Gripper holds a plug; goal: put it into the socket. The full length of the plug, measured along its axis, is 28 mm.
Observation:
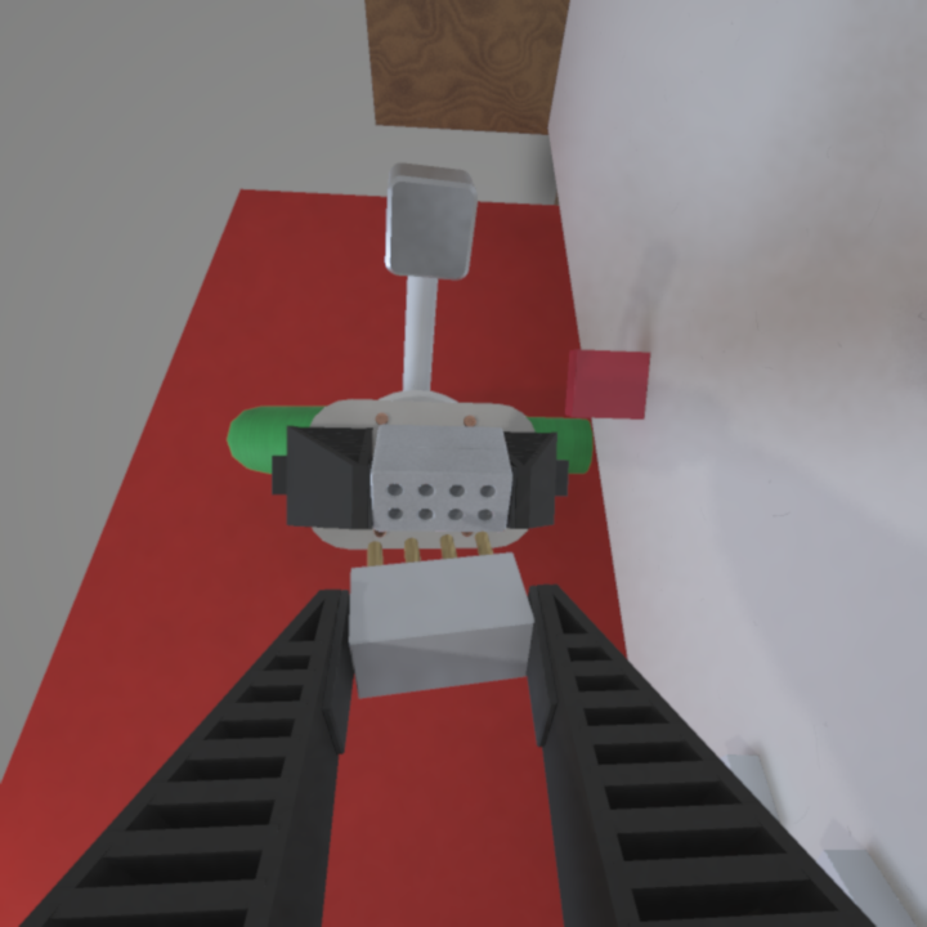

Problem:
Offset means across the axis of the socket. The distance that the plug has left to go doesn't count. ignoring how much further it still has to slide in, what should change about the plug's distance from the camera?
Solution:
make it farther
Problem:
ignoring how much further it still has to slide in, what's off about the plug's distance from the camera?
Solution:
it's too close
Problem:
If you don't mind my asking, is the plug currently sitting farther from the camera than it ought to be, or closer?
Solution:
closer
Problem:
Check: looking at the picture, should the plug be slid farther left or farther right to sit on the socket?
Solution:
Farther right
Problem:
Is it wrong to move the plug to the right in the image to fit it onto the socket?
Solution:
No
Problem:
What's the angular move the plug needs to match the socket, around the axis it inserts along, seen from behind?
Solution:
2 degrees clockwise
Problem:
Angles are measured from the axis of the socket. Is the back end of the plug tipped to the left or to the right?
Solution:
right
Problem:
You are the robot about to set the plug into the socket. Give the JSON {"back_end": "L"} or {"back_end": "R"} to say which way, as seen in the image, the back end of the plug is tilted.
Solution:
{"back_end": "R"}
